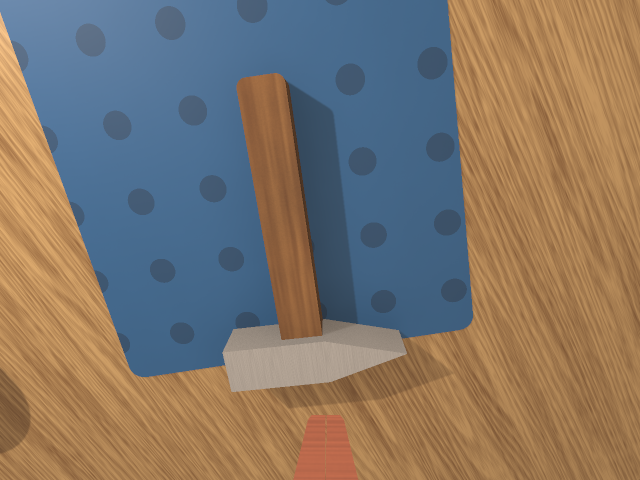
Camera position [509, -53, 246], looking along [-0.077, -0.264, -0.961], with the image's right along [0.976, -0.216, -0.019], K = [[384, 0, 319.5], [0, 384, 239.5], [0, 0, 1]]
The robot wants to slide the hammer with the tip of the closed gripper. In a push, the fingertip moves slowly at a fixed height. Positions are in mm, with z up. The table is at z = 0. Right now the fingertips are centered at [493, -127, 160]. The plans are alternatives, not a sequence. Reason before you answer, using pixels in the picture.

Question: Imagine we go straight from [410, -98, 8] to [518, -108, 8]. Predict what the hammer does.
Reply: Center of mass: [298, 341]
Path: [191, 235] to [359, 214]
Looking along the push, its line passes 81 mm left of the center of mass.
Pushing on the left turns it clockwise.
Answer: It slides, and turns clockwise by about 40° (seen from above).

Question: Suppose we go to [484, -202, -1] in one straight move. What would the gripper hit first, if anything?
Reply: Path of the gripper's tip: [326, 420] to [336, 346]
Height above the table: 160 mm to -1 mm
After 143 mm, a finger hits the hammer at [341, 355].
Answer: The hammer

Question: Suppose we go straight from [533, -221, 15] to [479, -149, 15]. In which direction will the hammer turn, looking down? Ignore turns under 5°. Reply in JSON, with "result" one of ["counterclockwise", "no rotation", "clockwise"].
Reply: Center of mass: [298, 341]
Path: [412, 369] to [313, 290]
Looking along the push, its line passes 36 mm right of the center of mass.
Pushing on the right turns it counterclockwise.
Answer: {"result": "counterclockwise"}

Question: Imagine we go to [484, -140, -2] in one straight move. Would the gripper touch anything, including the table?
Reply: Path of the gripper's tip: [326, 420] to [317, 266]
Height above the table: 160 mm to -2 mm
After 138 mm, a finger hits the hammer at [314, 279].
Answer: Yes.

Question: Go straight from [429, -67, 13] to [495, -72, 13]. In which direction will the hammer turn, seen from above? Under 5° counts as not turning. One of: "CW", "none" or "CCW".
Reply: Center of mass: [298, 341]
Path: [203, 181] to [311, 167]
Looking along the push, its line passes 114 mm left of the center of mass.
Pushing on the left turns it clockwise.
Answer: CW

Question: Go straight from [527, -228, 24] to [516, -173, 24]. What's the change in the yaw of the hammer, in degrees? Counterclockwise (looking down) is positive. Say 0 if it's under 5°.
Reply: Center of mass: [298, 341]
Path: [407, 387] to [377, 317]
Looking along the push, its line passes 56 mm right of the center of mass.
Pushing on the right turns it counterclockwise.
Answer: 23
